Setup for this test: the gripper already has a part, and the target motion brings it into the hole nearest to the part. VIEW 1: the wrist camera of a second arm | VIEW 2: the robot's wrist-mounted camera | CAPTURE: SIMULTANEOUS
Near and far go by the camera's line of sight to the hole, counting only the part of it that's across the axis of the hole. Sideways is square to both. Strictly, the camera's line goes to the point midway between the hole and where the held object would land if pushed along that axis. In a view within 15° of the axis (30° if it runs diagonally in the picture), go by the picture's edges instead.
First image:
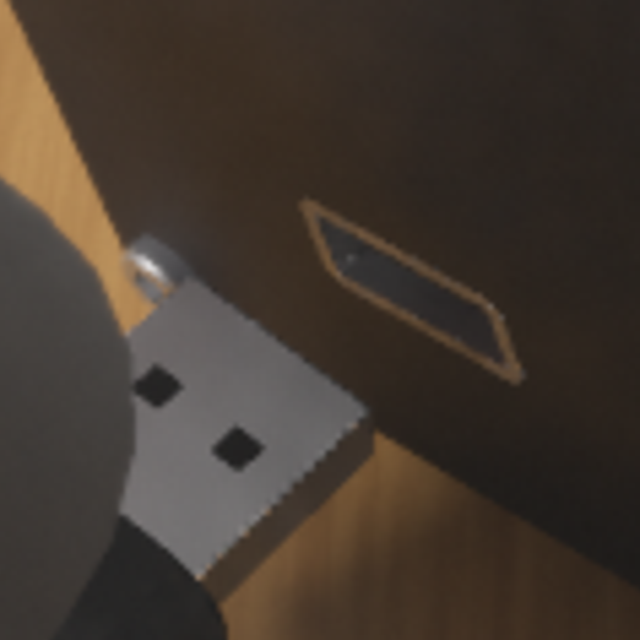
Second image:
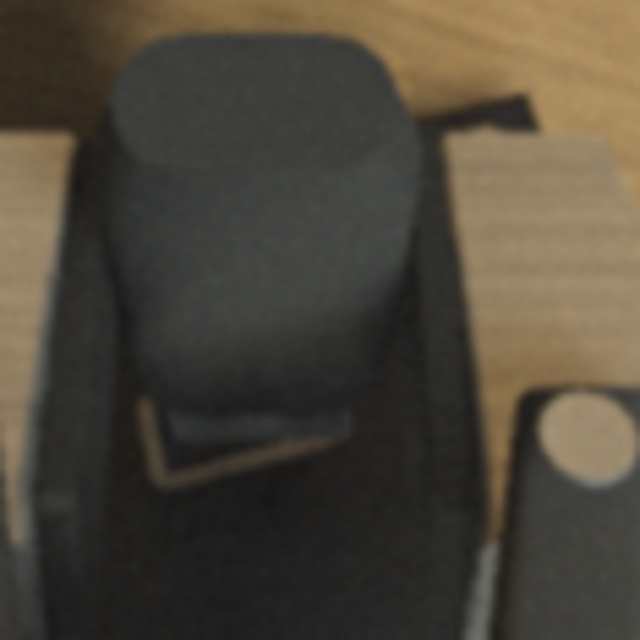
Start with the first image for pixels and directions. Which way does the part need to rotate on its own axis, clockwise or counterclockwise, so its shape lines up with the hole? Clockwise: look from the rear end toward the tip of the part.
counterclockwise

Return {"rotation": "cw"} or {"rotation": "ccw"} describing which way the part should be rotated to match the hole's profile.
{"rotation": "ccw"}

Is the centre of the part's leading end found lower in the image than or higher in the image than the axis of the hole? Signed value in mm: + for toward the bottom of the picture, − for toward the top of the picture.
-1.7

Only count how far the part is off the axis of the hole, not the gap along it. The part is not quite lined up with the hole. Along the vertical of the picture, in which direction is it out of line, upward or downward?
Upward
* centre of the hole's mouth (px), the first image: (411, 289)
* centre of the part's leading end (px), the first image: (285, 361)
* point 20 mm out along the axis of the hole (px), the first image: (120, 568)
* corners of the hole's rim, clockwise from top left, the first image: (313, 210), (488, 309), (509, 370), (337, 271)
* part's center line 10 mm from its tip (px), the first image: (136, 502)
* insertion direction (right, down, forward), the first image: [0.58, -0.62, 0.53]
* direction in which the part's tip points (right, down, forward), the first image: [0.58, -0.62, 0.53]
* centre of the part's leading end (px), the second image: (259, 405)
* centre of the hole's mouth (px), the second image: (241, 417)
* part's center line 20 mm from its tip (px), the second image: (257, 303)
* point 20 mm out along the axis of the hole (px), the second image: (238, 322)
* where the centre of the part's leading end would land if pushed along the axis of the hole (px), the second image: (259, 437)
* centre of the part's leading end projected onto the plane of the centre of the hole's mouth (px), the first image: (390, 261)
